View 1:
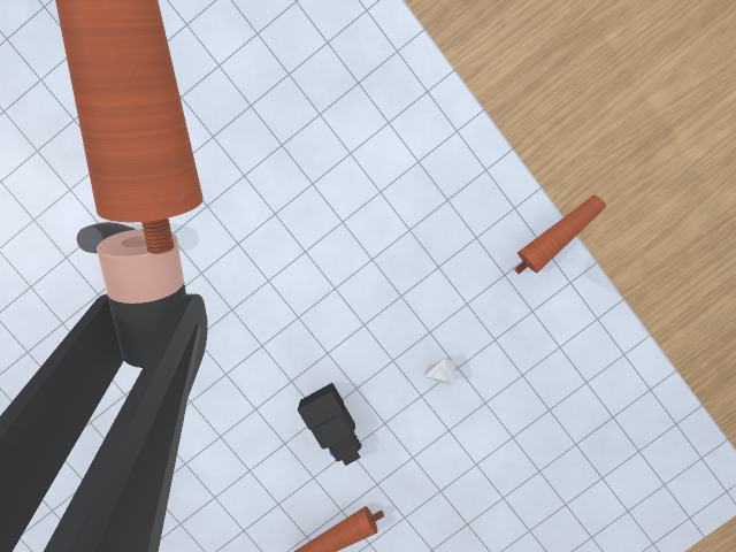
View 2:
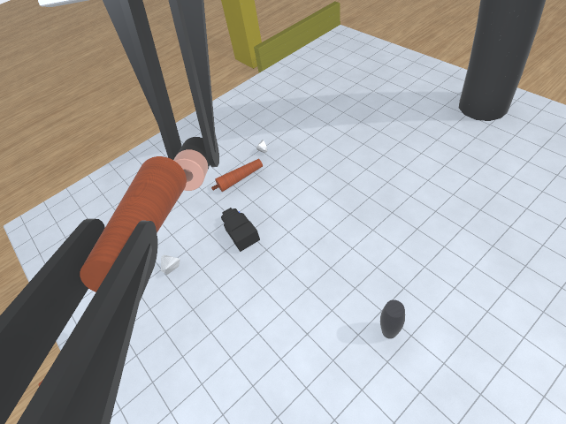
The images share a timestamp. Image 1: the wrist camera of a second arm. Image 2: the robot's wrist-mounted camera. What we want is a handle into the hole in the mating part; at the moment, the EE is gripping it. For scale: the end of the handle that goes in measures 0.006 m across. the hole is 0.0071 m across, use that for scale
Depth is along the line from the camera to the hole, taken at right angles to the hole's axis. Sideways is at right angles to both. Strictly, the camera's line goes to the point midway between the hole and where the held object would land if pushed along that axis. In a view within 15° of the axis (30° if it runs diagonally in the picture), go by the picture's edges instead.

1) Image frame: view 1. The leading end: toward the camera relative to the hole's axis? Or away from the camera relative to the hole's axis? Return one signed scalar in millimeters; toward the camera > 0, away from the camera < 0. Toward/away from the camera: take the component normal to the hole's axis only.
7.6
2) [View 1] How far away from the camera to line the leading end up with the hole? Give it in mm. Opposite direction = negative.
7.6
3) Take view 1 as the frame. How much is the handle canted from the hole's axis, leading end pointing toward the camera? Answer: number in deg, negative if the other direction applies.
-1
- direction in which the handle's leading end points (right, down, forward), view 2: [-0.01, -0.49, 0.87]
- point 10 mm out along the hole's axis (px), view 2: [181, 184]
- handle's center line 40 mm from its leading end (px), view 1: [121, 63]
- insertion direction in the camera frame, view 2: [0.01, -0.52, 0.86]
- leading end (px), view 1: [161, 249]
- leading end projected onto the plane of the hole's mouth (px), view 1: [161, 250]
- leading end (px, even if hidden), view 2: [168, 168]
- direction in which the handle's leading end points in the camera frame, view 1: [0.01, 0.89, 0.46]
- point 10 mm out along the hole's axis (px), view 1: [129, 201]
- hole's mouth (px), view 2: [186, 175]
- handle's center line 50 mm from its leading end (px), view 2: [136, 221]
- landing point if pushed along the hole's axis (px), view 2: [168, 168]
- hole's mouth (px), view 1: [137, 241]
